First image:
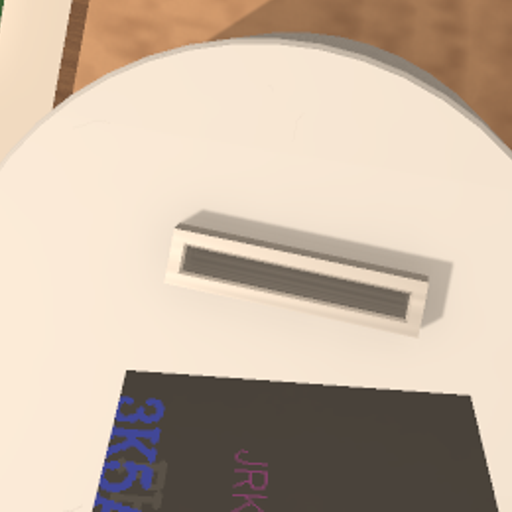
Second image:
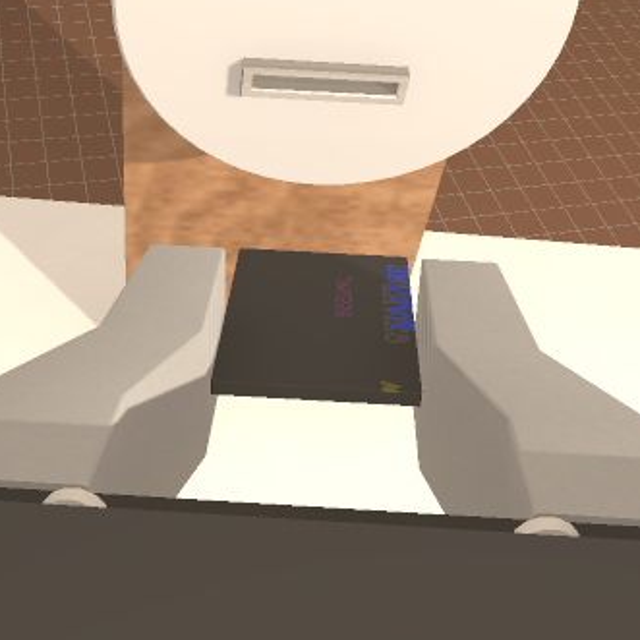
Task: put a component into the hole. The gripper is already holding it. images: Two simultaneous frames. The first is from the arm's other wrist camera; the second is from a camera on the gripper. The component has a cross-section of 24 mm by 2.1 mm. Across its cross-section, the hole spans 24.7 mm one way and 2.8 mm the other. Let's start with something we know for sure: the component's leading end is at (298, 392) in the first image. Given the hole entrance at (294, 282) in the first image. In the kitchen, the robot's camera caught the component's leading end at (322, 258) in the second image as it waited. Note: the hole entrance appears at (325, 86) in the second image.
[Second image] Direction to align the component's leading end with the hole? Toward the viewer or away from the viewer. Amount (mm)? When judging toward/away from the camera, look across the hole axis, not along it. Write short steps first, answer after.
The second image: leading end at (322, 258), hole at (325, 86)
The first image: leading end at (298, 392), hole at (294, 282)
Let g be the gap along the axis, d the offset away from the second image's camera, and s the offset to the right in the second image
s ≈ -3.7 mm
In the second image it looks 24.1 mm out along the axis: 0.62 g + 0.79 d + 0.01 s = 24.1
In the first image it looks 7.0 mm out along the axis: 0.28 g - 0.9 d + 0.35 s = 7.0
Solving: g = 36.3 mm, d = 2.1 mm
Answer: toward, 2.1 mm

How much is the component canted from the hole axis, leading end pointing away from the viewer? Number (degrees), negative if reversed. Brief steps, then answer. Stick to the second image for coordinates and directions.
If it were straight, the component would be seen about 48° from end-on
It's seen about 29° from end-on
Its back end leans 48 - 29 = 19° toward the viewer, so its leading end points away from the viewer
Answer: +19

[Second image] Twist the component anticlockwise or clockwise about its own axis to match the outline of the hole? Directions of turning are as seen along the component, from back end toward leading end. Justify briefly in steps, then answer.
Across its leading end, its midline runs from (239, 253) to (406, 262)
Matched to the hole, that would run from (239, 247) to (405, 268)
So it's rolled about 5° anticlockwise
Answer: clockwise

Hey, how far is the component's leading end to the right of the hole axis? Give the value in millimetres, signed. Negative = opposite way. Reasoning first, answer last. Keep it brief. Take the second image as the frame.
Leading end at (322, 258), hole at (325, 86)
Gap along the axis ≈ 36.4 mm
Pushed straight in, it lands at (305, 99)
Its miss has a component of 22.1 px to the left
Scale that way ≈ 5.91 px/mm
Offset = 22.1 / 5.91 = 3.7 mm
Answer: -3.7

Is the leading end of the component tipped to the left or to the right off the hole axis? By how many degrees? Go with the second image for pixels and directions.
right, 4°

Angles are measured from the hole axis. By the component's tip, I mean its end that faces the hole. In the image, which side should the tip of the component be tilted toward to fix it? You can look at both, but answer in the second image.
Left
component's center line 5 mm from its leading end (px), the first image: (298, 446)
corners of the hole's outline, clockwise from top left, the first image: (186, 246), (410, 294), (405, 319), (181, 271)
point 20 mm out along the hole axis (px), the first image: (273, 345)
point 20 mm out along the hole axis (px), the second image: (336, 166)
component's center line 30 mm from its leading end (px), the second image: (316, 383)
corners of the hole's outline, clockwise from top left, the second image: (253, 75), (398, 84), (395, 97), (251, 89)
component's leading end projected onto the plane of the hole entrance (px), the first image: (328, 261)

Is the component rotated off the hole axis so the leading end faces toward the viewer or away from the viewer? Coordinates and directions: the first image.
toward

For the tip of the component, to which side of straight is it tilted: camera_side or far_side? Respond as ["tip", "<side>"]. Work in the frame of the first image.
["tip", "camera_side"]
